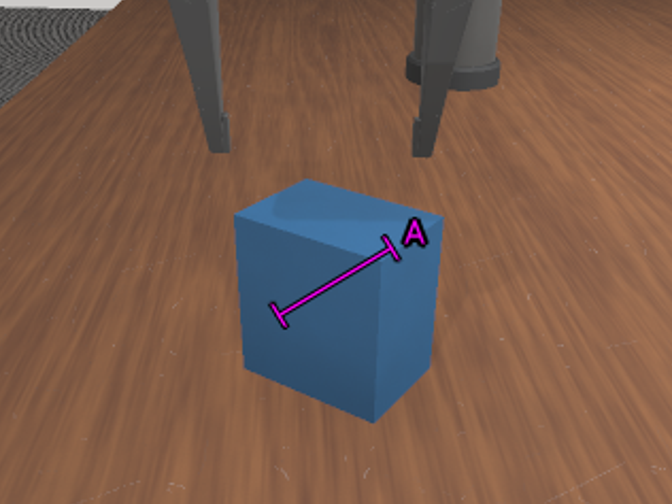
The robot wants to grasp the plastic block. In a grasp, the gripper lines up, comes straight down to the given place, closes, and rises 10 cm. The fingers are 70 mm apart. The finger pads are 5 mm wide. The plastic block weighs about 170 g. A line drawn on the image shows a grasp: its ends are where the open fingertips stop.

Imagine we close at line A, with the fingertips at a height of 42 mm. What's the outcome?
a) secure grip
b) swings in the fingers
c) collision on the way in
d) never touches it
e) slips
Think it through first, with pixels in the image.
Open fingertips: [278, 315] and [391, 248]
Way in: clear.
The fingers overlap it by 27 mm from their tips.
Width at the pads: 44 mm
Once gripped, the pads press on it head-on.
Weight: about 170 g
Center of mass: [338, 296], 2 mm horizontally from the middle of where it's gripped
The pads can hold that.
Answer: a
